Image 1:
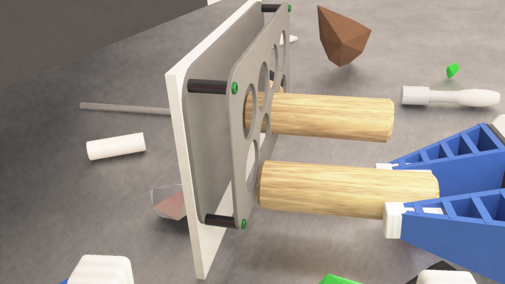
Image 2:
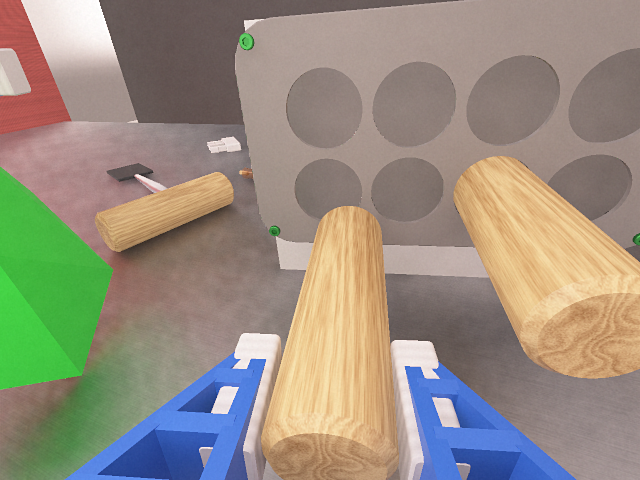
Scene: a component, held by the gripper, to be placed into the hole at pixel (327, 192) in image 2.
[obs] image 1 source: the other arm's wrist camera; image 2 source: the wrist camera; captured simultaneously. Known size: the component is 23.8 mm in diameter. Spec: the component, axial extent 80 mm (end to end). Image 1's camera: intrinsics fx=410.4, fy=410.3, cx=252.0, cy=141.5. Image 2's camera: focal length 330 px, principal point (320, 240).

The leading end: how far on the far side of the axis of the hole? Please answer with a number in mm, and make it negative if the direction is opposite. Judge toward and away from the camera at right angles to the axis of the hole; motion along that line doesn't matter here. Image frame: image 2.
13.2
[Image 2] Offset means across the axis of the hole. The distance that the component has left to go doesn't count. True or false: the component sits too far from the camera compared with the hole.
True
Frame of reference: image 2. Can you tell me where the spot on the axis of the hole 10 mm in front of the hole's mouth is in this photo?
(323, 203)
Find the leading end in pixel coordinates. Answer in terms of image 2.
(349, 232)
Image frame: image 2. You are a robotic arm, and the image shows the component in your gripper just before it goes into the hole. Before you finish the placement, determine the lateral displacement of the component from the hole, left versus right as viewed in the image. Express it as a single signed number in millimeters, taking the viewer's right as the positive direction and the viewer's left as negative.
+11.1 mm
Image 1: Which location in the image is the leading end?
(260, 183)
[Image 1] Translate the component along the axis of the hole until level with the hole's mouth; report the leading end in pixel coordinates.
(257, 183)
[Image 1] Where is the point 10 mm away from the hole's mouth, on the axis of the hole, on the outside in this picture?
(273, 167)
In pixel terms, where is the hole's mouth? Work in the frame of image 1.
(252, 165)
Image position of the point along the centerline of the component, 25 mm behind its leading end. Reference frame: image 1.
(311, 188)
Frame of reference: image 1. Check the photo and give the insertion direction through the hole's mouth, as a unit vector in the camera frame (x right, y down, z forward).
[-0.97, -0.08, 0.22]
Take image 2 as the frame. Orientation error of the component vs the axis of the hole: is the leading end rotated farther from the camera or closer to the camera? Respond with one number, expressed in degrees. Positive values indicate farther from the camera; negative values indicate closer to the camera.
1
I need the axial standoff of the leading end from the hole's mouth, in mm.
1.6
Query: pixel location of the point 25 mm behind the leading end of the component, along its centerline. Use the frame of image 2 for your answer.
(345, 271)
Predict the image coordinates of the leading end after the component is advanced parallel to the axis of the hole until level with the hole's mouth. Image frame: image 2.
(349, 230)
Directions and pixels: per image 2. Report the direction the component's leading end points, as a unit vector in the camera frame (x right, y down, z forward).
[0.12, -0.50, 0.86]
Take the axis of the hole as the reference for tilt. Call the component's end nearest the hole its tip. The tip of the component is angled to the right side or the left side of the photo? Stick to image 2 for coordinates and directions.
It is angled to the left side.
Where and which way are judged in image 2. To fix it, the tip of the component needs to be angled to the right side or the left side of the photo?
It needs to be angled to the right side.
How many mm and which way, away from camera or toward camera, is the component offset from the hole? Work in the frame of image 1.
15.2 mm away from the camera.
